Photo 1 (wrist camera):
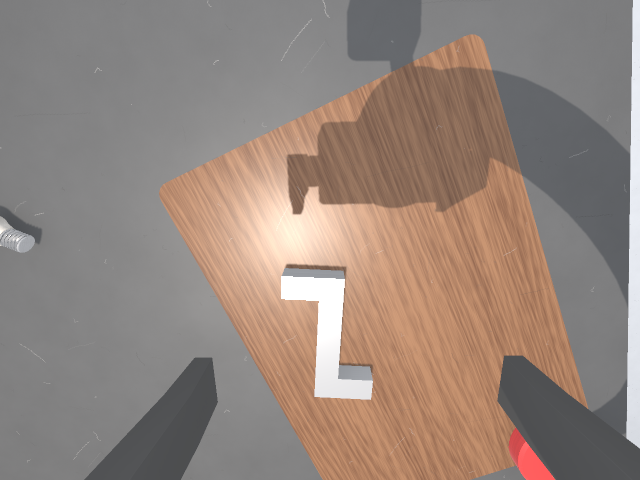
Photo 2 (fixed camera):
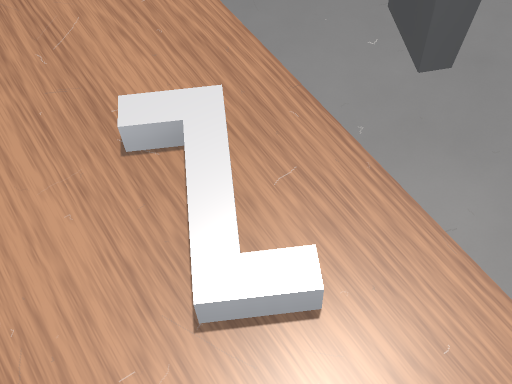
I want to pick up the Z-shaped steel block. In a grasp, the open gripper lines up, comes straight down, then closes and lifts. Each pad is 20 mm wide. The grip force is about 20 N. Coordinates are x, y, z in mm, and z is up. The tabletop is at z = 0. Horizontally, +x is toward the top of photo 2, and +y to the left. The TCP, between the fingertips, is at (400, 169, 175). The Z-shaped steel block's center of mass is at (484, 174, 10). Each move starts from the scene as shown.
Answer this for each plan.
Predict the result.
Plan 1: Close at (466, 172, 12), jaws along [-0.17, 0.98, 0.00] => It's held firmly, and lifts cleanly.
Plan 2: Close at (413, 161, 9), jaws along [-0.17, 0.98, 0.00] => It slips out as the fingers close.
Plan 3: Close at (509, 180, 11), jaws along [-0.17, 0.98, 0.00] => It's held firmly, and lifts cleanly.
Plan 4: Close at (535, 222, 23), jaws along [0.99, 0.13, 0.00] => The fingers miss it, and close on air.
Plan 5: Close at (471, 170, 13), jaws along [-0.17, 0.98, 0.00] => It's held firmly, and lifts cleanly.
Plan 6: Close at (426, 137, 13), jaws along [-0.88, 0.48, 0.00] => It swings in the fingers, since they grip too far from its center of mass.
